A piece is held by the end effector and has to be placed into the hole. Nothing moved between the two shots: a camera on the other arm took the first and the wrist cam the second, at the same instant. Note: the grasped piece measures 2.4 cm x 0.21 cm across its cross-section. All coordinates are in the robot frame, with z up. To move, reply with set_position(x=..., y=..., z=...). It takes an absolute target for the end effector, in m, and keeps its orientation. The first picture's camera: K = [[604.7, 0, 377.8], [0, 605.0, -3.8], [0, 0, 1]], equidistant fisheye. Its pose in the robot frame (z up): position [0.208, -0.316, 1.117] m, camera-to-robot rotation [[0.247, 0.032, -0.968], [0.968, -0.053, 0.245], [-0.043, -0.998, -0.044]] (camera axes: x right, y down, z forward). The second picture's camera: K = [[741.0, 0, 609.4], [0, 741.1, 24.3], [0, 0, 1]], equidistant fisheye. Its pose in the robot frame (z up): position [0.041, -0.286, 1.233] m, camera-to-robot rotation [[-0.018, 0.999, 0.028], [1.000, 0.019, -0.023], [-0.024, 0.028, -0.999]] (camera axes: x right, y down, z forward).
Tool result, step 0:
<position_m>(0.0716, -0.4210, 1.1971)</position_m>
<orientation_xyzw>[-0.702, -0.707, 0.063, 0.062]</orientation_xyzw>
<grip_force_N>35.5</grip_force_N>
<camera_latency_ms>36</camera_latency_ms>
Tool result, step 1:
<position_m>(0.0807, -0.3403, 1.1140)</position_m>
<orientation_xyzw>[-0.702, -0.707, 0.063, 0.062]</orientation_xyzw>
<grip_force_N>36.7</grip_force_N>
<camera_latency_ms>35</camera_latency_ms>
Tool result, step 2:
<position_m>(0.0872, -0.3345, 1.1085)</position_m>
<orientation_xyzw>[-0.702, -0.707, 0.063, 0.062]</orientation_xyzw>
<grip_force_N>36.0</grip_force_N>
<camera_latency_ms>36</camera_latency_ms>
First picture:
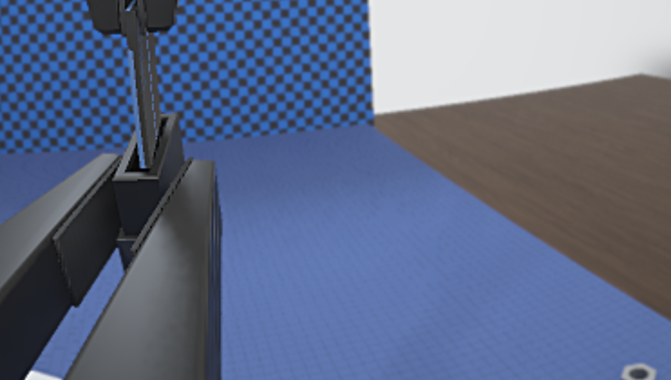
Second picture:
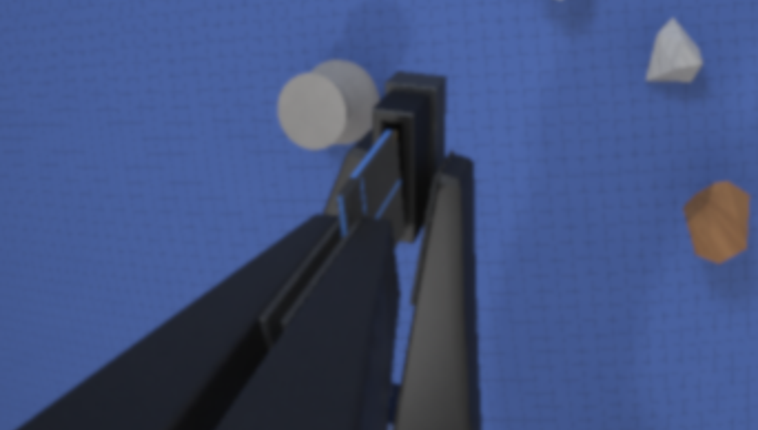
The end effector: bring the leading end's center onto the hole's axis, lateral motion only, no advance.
set_position(x=0.0867, y=-0.3353, z=1.1086)
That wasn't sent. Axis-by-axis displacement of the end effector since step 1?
(0.0065, 0.0058, -0.0055)
